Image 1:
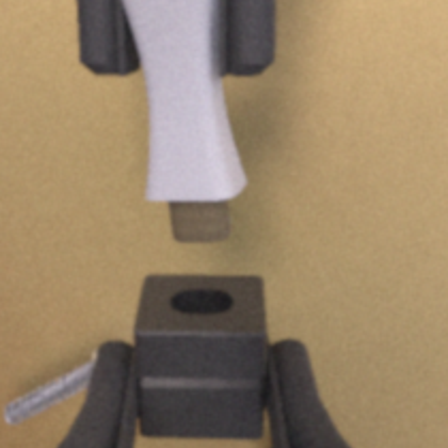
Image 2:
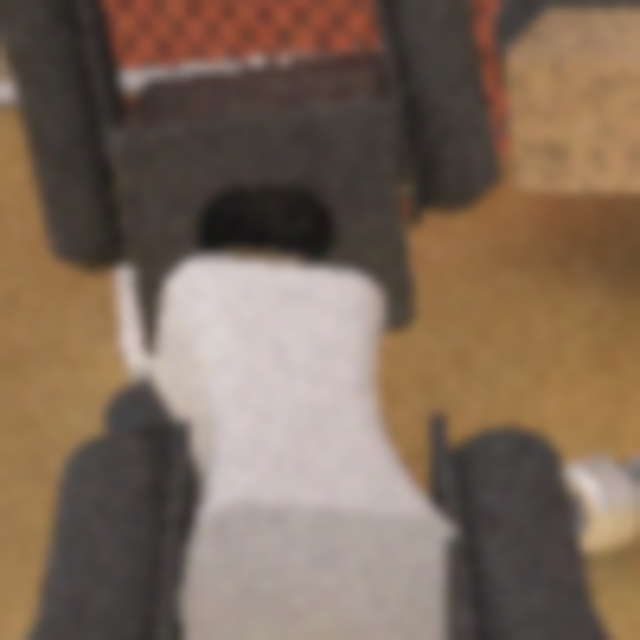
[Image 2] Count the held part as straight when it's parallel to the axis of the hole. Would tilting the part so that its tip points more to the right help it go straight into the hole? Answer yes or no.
yes
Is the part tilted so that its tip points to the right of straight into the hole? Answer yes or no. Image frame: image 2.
no
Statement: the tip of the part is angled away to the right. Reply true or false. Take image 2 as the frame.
false
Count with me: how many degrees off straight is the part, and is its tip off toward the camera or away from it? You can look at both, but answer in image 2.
6 degrees, toward the camera.
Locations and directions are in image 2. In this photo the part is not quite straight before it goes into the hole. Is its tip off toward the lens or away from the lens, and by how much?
Toward the lens, 6°
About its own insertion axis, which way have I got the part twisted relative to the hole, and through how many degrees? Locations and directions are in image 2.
Clockwise, through 16 degrees.
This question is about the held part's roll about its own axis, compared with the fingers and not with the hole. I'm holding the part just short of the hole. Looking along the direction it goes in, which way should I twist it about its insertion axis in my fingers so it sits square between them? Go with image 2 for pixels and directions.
Counterclockwise
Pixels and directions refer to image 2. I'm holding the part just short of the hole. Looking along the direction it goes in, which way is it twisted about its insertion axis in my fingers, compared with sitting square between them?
Clockwise
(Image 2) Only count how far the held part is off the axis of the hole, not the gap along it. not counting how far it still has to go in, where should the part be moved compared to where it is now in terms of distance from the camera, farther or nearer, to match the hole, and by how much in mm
nearer, 1.5 mm
